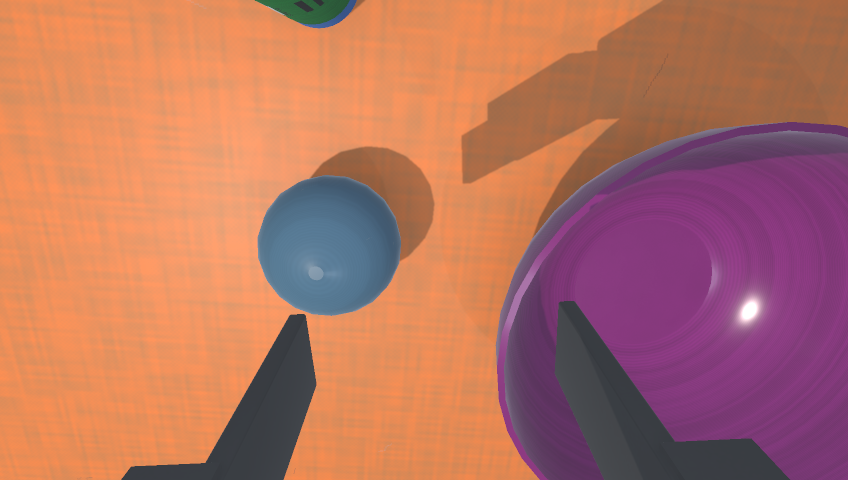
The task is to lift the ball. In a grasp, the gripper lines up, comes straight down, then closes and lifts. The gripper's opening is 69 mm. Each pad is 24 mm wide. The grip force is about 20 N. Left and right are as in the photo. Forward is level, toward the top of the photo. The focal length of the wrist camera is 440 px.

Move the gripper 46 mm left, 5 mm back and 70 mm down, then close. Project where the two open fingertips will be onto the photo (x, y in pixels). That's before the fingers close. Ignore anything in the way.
(243, 269) and (401, 261)

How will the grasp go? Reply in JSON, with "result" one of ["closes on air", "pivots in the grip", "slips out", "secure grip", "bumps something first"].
{"result": "slips out"}
